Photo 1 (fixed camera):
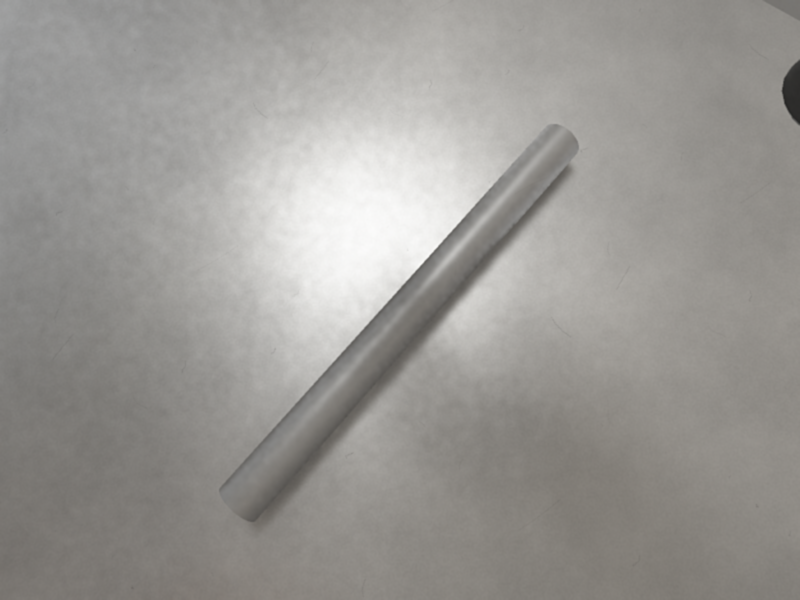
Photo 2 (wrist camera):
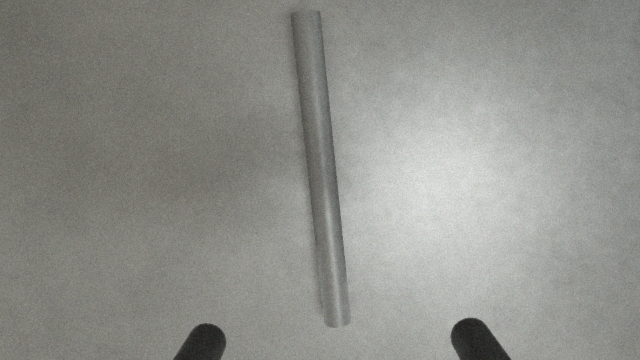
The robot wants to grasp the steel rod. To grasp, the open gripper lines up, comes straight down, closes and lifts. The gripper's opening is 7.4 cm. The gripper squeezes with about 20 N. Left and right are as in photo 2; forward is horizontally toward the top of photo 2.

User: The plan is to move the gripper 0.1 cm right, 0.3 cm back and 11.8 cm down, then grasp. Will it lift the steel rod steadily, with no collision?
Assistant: No.

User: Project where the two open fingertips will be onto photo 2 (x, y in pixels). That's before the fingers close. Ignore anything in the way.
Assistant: [274, 244] and [398, 241]
